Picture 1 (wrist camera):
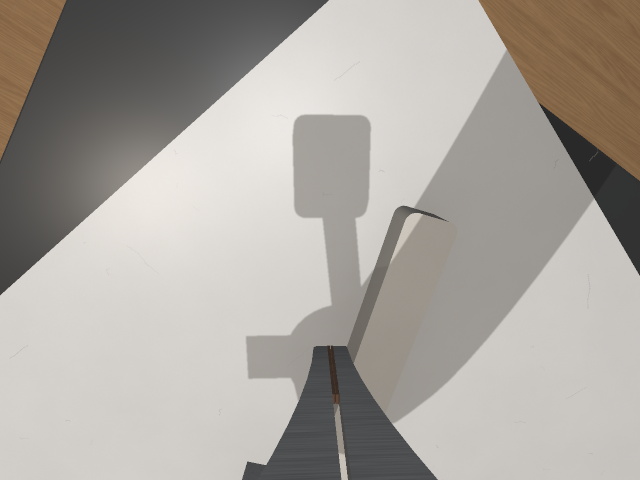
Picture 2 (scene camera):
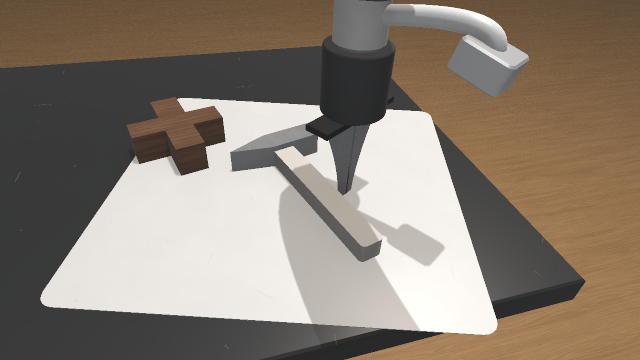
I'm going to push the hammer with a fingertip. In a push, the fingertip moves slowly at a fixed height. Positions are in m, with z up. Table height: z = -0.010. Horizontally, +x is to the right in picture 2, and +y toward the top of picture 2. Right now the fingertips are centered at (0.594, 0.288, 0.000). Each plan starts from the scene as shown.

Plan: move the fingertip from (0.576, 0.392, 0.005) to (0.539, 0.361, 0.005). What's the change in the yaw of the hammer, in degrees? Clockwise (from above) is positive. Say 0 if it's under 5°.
0

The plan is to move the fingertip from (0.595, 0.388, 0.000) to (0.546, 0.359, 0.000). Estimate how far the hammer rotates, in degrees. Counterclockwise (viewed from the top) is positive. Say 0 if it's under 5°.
0

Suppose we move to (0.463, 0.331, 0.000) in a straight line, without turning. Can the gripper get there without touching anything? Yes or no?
No
